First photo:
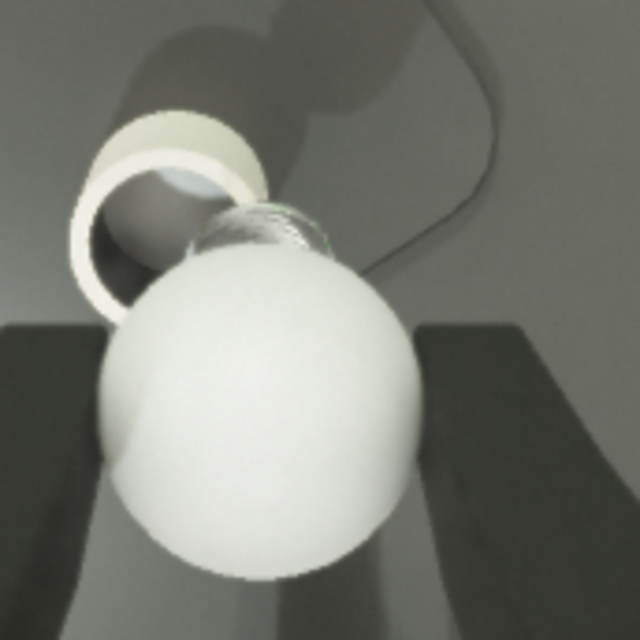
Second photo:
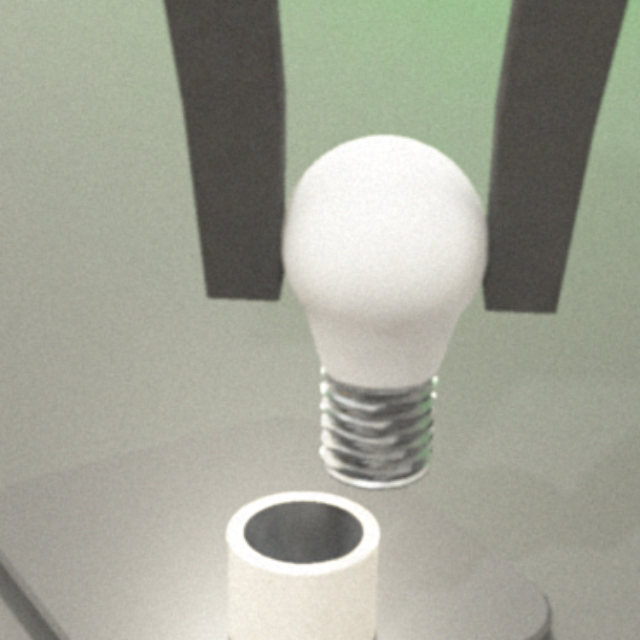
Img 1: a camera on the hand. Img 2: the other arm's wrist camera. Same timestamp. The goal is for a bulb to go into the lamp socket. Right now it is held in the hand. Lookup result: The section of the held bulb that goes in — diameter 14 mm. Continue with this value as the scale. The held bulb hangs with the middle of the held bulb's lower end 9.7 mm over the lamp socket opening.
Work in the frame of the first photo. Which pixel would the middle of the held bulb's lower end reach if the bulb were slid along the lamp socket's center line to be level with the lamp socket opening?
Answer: [260, 238]
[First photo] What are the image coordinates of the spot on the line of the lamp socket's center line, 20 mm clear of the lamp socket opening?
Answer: [155, 320]
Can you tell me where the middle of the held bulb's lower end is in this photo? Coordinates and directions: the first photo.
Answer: [260, 272]
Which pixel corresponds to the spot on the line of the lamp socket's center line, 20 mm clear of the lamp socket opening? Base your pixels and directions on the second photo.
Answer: [305, 389]
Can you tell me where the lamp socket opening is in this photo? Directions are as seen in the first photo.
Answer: [168, 244]
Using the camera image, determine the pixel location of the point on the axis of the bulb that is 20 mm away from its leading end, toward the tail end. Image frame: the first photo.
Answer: [260, 358]
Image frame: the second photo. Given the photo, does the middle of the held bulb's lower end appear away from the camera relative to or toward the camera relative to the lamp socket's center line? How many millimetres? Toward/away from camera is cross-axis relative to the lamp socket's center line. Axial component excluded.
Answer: 0.4 mm away
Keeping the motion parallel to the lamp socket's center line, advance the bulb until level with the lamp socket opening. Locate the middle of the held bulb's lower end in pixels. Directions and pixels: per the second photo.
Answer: [373, 531]
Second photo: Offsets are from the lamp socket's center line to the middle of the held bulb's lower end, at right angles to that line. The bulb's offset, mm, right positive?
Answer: 8.7 mm
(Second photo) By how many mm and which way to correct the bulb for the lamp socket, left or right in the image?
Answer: 8.7 mm left
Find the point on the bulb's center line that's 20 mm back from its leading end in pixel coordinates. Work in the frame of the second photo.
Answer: [382, 315]
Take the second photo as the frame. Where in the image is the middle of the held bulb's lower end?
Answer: [376, 464]
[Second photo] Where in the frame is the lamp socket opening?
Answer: [303, 531]
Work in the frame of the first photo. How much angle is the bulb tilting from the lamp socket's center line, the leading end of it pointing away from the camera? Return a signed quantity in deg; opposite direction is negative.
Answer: 0.0
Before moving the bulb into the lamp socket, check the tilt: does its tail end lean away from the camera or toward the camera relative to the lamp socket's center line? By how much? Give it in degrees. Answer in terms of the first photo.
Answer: 0.0°
